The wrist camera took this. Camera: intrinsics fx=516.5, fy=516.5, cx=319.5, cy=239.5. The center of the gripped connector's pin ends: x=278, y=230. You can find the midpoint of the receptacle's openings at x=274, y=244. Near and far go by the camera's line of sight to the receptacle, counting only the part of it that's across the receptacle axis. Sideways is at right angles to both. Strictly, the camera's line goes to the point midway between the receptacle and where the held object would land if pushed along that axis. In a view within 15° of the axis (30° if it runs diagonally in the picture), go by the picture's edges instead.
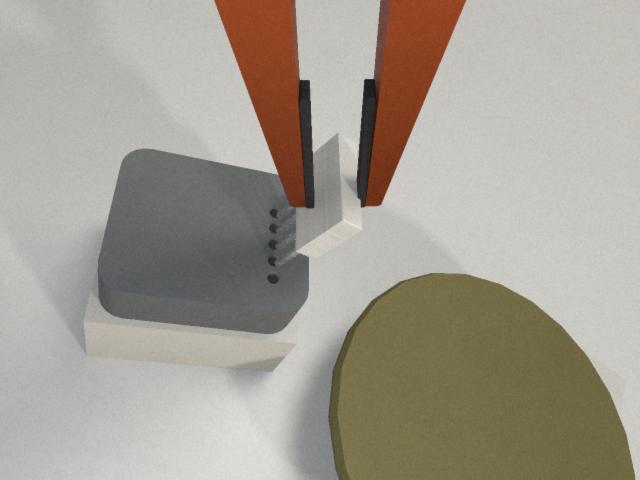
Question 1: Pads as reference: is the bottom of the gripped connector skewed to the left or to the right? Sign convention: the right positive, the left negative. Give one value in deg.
-41
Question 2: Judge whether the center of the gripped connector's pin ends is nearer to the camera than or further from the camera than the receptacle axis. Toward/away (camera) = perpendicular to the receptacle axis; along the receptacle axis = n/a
further
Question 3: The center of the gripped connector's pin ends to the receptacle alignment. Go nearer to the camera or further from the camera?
nearer
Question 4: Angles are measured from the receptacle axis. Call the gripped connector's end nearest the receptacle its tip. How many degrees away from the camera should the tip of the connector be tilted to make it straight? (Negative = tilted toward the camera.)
8°
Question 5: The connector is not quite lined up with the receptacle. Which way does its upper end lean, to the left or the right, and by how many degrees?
To the right, 19°
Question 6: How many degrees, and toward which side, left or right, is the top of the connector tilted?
19 degrees, right
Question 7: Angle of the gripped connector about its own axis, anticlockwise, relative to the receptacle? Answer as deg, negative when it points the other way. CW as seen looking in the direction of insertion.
-1
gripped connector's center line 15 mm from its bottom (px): x=313, y=205
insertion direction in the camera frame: [-0.33, 0.49, 0.80]
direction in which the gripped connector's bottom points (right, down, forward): [-0.64, 0.42, 0.65]
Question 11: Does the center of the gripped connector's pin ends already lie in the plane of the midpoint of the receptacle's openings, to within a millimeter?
yes
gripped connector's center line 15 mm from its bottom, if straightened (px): x=294, y=200
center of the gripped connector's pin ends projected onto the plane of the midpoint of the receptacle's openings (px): x=278, y=232
